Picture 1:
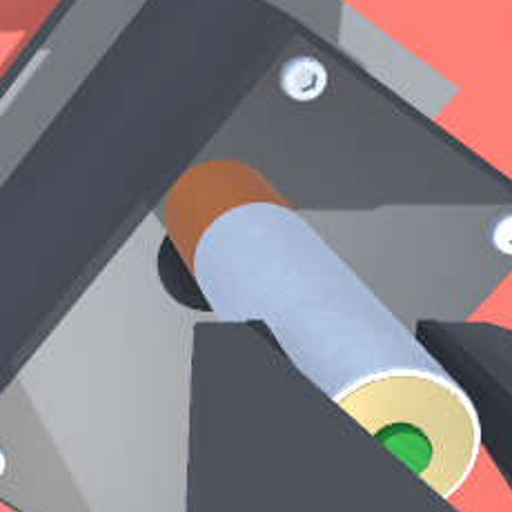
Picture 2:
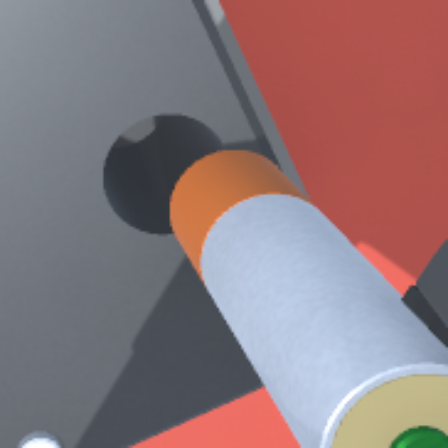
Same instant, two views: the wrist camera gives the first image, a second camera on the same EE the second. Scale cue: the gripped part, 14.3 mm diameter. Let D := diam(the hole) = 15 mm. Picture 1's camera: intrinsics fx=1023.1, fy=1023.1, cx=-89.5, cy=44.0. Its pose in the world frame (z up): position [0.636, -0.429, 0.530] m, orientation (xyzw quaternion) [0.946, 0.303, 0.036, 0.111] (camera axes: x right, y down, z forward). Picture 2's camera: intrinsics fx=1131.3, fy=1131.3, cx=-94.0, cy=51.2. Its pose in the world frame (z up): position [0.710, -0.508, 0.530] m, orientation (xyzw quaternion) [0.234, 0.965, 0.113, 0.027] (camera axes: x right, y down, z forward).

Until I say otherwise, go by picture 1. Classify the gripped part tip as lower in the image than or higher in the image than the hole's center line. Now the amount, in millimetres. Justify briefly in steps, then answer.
Tip at (218,210), hole at (213,260)
Gap along the axis ≈ 1.8 mm
Pushed straight in, it lands at (214,205)
Its miss has a component of 55.4 px up in the image
Scale that way ≈ 7.04 px/mm
Offset = 55.4 / 7.04 = 7.9 mm
Final answer: 7.9 mm higher
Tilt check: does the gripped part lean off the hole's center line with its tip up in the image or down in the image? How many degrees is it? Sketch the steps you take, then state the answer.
Tip at (218,210)
50 mm back along its center line: (395,446)
If it were straight, that would be at (395,446)
The difference has a component of 0.0 px up in the image
At about 10.8 px/mm, that's 0.0 / 10.8 = 0.0 mm
Its back end leans asin(0.0 / 50) = 0° that way
Final answer: 0°
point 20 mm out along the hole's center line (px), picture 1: (263,336)
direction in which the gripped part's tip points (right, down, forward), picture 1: [0.00, -0.23, 0.97]
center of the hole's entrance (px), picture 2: (166,175)
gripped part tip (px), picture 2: (229,206)
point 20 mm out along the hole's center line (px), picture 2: (210,242)
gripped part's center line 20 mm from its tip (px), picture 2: (285,280)
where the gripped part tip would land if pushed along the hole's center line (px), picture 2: (225,201)
